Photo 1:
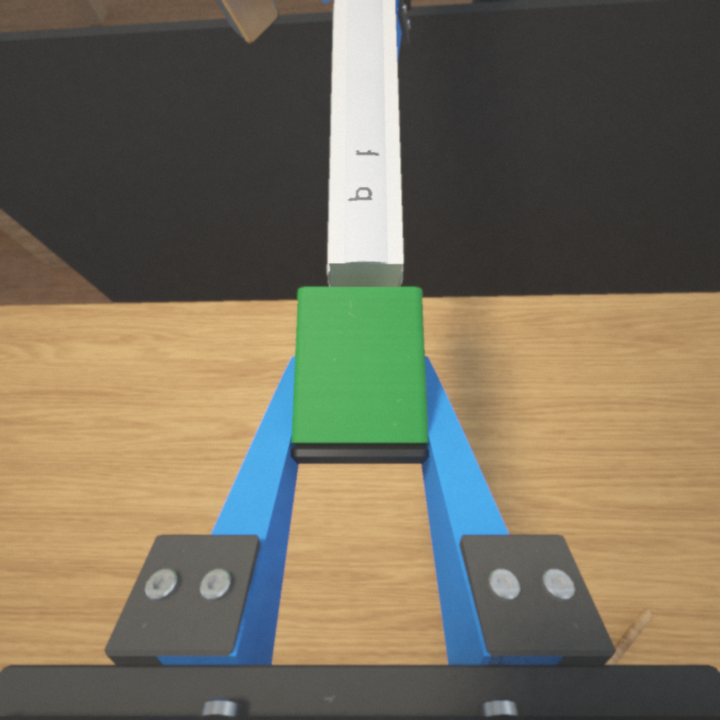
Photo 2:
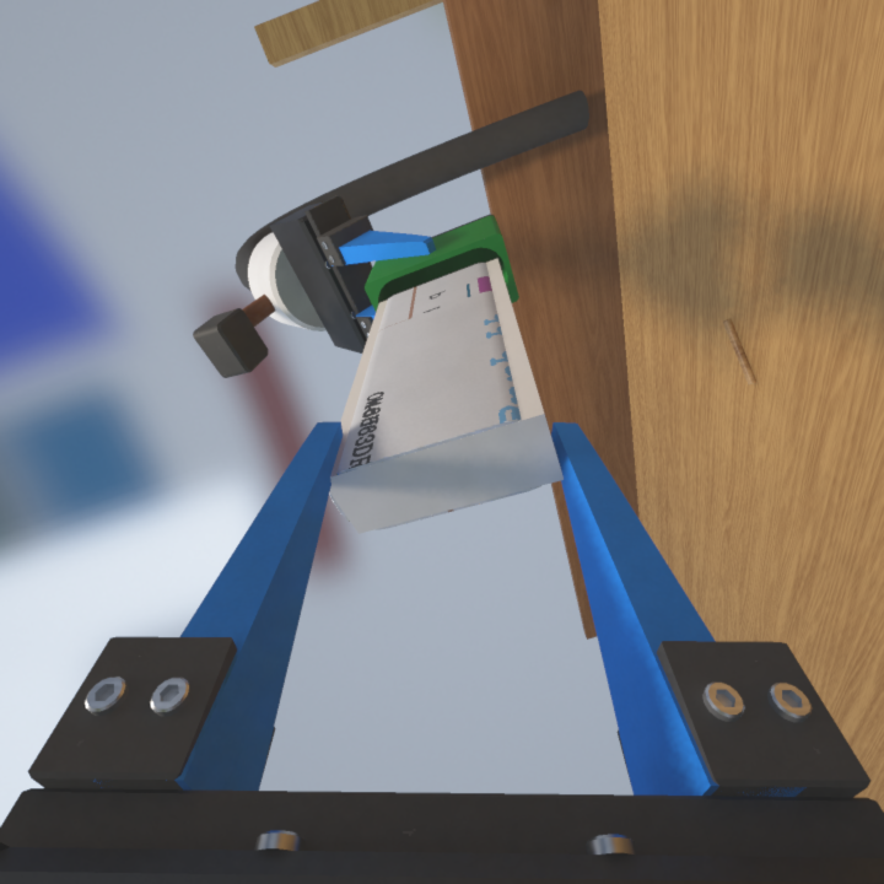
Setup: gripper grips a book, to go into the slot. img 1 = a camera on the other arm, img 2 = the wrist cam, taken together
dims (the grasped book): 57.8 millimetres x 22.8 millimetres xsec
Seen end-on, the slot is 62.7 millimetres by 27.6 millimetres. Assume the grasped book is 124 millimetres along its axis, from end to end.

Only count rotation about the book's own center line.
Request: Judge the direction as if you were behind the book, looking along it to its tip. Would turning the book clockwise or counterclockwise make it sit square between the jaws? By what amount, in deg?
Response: 20.6 degrees clockwise
